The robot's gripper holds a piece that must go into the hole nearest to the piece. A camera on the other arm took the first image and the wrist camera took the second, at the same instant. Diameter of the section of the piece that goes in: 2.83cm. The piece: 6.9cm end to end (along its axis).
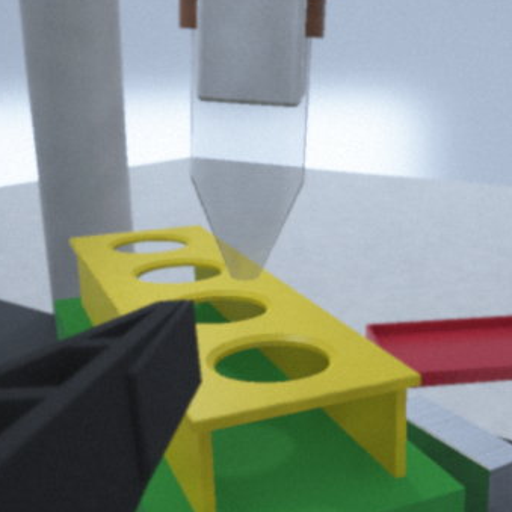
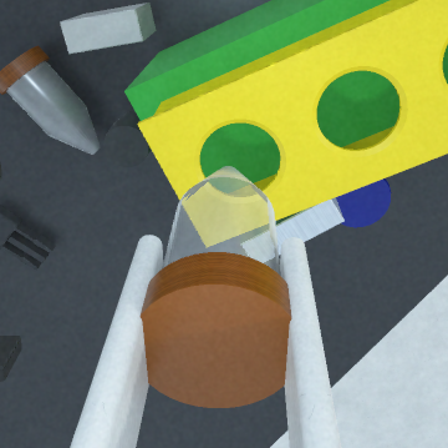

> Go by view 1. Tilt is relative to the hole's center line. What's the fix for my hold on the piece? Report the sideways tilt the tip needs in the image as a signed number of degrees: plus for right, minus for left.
4°

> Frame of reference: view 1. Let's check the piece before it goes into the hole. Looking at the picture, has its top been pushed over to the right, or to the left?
Right

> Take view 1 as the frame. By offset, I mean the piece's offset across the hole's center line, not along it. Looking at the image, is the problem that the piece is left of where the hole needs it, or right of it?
It's left of it.

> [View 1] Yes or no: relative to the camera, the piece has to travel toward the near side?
No

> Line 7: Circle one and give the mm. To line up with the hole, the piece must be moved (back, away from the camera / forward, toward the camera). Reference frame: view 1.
Back, away from the camera, 3.3 mm
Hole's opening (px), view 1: (272, 356)
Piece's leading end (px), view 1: (244, 276)
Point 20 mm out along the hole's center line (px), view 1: (269, 285)
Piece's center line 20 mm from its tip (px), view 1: (246, 200)
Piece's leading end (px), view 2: (228, 175)
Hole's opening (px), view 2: (240, 162)
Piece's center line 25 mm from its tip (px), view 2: (225, 219)
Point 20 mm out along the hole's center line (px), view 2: (239, 186)
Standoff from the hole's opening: 23.7 mm
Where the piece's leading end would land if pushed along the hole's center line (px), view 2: (230, 148)
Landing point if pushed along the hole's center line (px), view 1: (248, 361)
